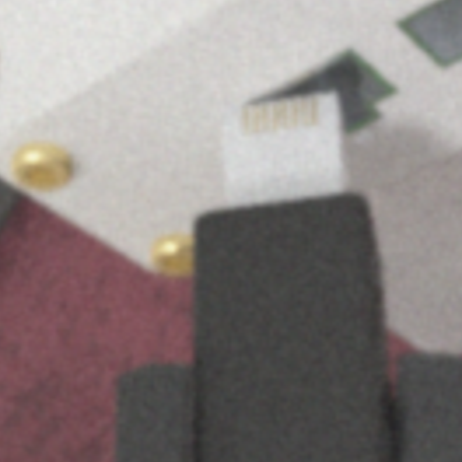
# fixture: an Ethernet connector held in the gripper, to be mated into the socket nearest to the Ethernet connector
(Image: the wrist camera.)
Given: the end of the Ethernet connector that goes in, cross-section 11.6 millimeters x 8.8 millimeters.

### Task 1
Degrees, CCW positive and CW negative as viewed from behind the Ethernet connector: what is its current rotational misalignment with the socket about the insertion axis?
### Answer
-27°

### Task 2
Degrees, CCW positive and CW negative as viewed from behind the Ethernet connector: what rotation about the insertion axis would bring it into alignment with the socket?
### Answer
27°

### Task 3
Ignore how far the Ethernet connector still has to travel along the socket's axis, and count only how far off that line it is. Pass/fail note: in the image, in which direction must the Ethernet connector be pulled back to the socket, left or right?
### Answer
Right

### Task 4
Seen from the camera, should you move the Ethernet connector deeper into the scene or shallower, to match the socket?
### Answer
Shallower

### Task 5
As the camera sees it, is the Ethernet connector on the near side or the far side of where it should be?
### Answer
the far side

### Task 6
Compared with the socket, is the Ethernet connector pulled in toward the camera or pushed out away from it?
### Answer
Pushed out
